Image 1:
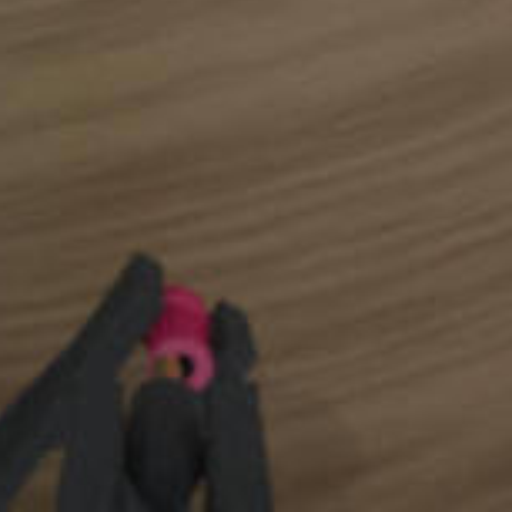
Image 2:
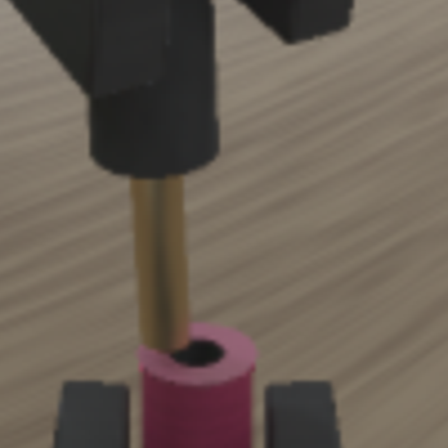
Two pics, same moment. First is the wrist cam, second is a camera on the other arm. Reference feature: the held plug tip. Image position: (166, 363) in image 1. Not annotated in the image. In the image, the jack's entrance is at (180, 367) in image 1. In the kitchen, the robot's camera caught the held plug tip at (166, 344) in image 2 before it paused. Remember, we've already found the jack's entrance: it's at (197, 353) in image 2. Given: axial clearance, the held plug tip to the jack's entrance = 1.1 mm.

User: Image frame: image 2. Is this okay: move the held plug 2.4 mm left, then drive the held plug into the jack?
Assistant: Not yet. That move goes the wrong way. Tilt the held plug's tail end 2° right, pivoting on its tip. Move the held plug 2.4 mm right. Then slide it straight in.
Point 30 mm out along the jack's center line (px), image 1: (195, 447)
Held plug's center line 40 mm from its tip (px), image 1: (164, 480)
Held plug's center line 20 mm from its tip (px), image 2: (153, 127)
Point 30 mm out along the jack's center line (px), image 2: (197, 12)
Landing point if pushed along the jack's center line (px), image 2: (166, 355)
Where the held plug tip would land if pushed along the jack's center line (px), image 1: (165, 361)
